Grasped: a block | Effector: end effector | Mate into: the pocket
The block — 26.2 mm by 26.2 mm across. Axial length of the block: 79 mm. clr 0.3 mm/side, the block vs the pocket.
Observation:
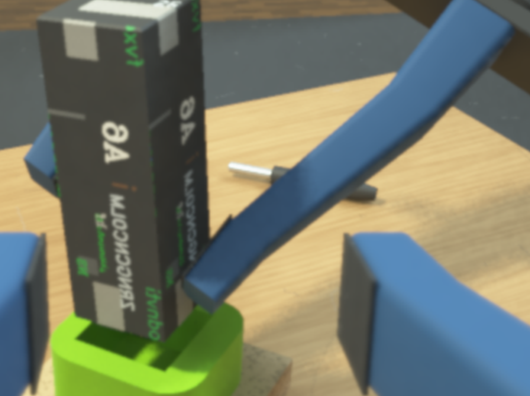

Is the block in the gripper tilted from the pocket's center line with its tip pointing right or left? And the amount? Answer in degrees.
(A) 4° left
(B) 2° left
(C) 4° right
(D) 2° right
C

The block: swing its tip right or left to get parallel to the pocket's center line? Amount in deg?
4° left

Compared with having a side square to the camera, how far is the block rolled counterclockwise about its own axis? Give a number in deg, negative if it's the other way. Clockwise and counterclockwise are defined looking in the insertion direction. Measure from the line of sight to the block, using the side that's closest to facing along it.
-33

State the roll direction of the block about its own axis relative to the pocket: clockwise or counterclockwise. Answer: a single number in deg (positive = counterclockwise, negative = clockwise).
0

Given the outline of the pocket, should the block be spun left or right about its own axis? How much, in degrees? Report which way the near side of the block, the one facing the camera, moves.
0°

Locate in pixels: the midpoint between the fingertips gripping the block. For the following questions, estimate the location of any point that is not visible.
(118, 237)

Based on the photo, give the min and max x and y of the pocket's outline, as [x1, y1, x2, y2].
[73, 286, 213, 372]

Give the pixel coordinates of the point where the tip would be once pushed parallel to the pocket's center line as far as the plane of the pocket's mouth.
(145, 327)

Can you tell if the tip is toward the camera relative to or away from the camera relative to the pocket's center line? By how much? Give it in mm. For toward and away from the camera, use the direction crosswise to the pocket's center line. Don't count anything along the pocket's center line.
0 mm

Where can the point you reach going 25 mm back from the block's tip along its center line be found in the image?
(137, 219)

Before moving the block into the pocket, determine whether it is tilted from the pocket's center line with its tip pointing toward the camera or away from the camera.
Toward

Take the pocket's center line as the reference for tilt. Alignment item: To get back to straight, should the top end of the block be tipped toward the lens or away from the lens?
The top end should be tipped 2° toward the lens.

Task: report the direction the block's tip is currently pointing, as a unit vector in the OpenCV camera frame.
[0.07, 0.86, 0.50]

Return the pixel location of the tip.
(144, 303)

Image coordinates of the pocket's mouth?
(144, 326)

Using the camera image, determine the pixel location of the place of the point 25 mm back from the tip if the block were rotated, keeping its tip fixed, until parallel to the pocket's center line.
(144, 221)

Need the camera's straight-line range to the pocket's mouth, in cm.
25.8 cm
